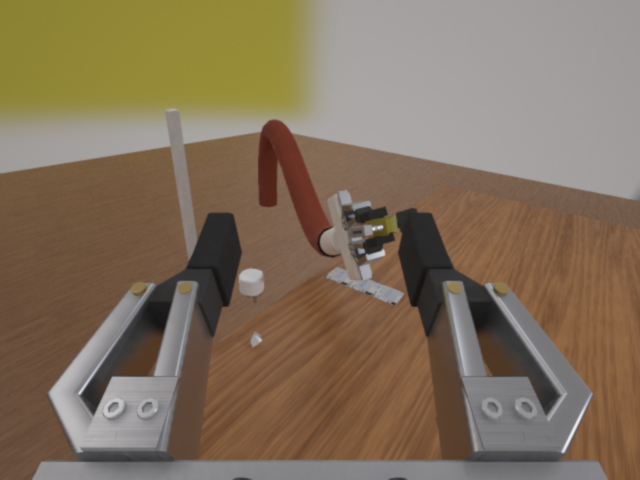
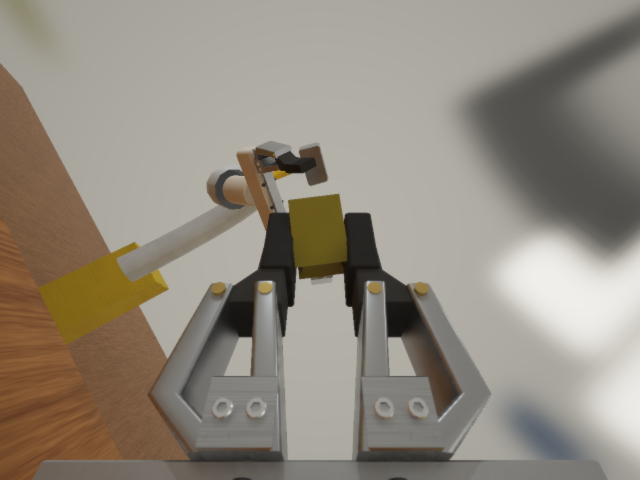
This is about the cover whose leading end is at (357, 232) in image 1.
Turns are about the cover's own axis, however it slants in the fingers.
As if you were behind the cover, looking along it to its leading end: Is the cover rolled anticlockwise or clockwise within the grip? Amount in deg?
anticlockwise, 7°
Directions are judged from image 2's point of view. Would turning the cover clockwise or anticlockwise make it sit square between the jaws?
clockwise
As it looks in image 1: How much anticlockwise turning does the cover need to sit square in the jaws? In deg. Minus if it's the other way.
7
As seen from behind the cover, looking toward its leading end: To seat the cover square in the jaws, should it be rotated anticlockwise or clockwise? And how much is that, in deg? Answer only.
clockwise, 7°
